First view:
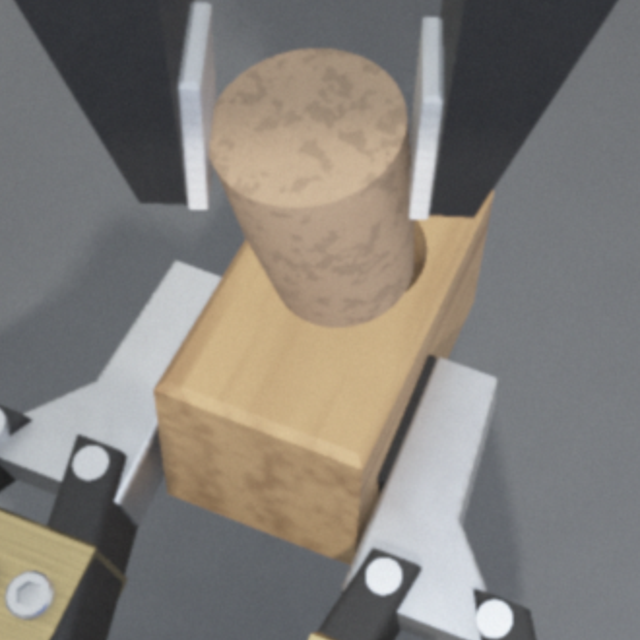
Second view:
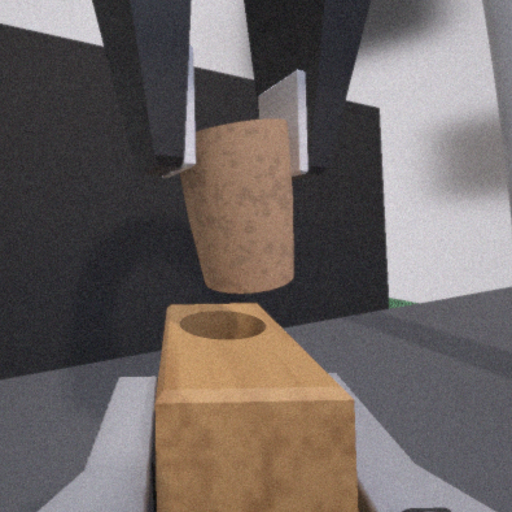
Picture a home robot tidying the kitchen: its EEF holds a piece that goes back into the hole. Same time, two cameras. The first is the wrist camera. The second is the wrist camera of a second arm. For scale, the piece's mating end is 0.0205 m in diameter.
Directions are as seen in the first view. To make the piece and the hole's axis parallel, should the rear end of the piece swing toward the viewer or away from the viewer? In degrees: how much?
4° away

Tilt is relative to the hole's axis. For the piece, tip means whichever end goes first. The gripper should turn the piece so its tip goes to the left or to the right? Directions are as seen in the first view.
So the tip goes to the left.

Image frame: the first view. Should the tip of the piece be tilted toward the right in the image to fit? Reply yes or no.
no

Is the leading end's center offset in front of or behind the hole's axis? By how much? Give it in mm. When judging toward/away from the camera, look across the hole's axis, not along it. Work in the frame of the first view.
12.9 mm in front

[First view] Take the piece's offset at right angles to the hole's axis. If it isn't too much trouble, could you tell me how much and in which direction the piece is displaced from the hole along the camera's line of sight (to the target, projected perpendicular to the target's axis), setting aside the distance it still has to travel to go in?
12.9 mm toward the camera
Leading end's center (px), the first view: [343, 266]
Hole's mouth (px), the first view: [351, 247]
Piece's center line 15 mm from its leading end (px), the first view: [325, 197]
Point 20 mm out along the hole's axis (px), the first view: [357, 153]
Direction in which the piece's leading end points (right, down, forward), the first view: [0.03, 0.58, 0.81]
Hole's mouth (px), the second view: [221, 323]
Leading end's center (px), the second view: [247, 276]
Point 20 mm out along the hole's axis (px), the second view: [220, 241]
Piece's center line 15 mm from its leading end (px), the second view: [238, 204]
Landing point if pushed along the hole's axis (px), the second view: [249, 343]
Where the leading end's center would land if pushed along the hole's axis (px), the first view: [340, 325]
